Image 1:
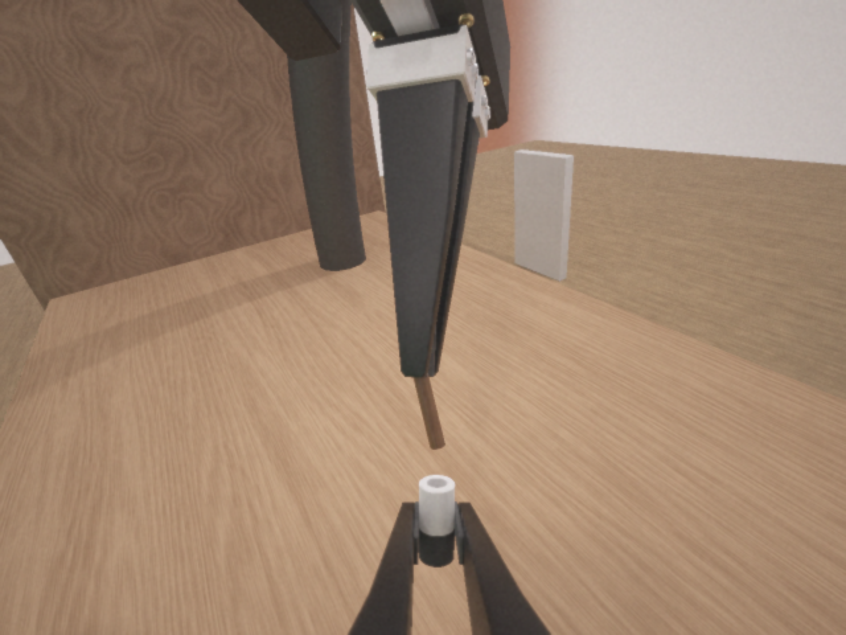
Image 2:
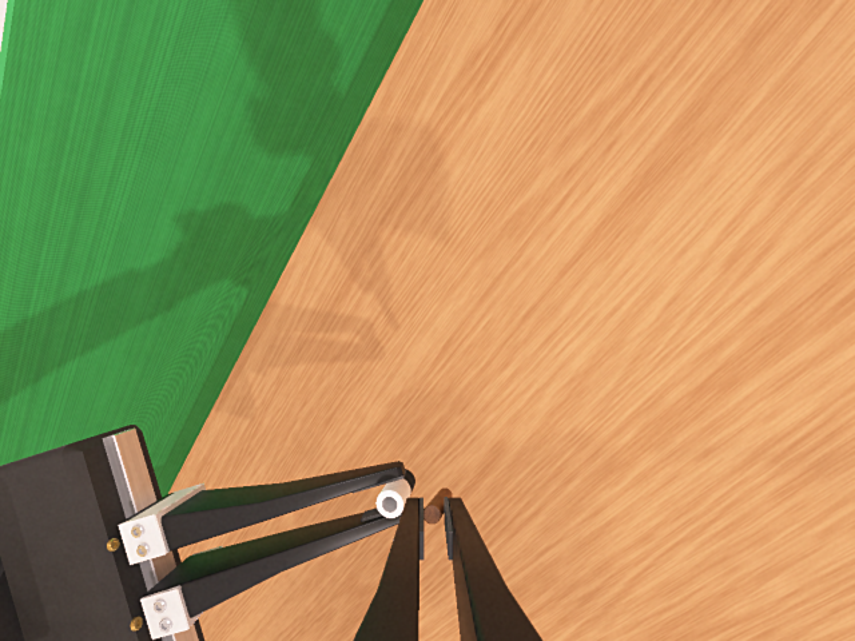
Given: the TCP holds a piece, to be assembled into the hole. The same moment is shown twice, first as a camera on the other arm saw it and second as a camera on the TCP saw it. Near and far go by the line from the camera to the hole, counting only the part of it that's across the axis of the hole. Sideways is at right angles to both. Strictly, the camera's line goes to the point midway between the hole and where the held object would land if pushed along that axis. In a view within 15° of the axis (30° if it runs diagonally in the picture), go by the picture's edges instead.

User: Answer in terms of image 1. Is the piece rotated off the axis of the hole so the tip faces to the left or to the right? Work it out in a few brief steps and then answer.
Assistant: Tip at (437, 446)
20 mm back along its center line: (425, 394)
If it were straight, that would be at (438, 394)
The difference has a component of 13.1 px to the left
At about 2.71 px/mm, that's 13.1 / 2.71 = 4.8 mm
Its back end leans asin(4.8 / 20) = 14° that way, so its tip points to the right
=> right
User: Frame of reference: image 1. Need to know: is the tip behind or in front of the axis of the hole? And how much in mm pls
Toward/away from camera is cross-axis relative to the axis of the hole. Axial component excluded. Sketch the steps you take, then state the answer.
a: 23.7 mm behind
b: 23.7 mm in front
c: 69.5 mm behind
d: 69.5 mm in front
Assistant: Image 1: tip at (437, 446), hole at (437, 482)
Image 2: tip at (445, 495), hole at (389, 504)
Let g be the gap along the axis, d the offset away from image 1's camera, and s the offset to the right in image 1
s ≈ 0.2 mm
In image 1 it looks 12.4 mm out along the axis: 0.89 g + 0.45 d = 12.4
In image 2 it looks -13.6 mm out along the axis: 0.48 g - 0.62 d + 0.62 s = -13.6
Solving: g = 2.0 mm, d = 23.7 mm
=> a
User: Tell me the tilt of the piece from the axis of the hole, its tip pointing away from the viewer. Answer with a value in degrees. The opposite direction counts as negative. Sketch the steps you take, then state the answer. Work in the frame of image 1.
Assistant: If it were straight, the piece would be seen about 68° from end-on
It's seen about 73° from end-on
Its back end leans 73 - 68 = 5° away from the viewer, so its tip points toward the viewer
=> -5
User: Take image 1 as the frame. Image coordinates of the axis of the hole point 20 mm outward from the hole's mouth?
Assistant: (437, 421)
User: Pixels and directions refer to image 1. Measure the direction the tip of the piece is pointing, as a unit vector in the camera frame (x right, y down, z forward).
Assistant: [0.24, 0.97, 0.01]
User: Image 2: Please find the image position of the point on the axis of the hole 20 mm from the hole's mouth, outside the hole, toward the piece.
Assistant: (375, 529)
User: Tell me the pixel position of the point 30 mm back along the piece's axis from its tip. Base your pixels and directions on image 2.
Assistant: (434, 510)
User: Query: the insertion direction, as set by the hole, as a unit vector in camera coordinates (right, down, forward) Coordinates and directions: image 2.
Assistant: [0.17, -0.03, 0.98]
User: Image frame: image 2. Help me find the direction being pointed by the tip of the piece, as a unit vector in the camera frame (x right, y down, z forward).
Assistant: [0.15, 0.22, 0.96]
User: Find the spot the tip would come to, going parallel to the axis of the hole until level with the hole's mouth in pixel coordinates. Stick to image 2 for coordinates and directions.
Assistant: (445, 493)
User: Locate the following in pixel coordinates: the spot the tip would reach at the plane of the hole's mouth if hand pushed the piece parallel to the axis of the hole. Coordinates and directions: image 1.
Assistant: (437, 452)
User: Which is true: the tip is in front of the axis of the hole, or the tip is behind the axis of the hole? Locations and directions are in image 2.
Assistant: in front
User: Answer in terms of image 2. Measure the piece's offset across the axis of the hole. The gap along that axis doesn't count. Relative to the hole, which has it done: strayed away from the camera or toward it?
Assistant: toward
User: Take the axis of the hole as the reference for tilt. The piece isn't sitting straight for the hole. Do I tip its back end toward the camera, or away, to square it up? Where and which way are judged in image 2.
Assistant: Away
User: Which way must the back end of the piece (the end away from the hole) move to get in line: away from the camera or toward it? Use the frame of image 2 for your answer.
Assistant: Away from the camera
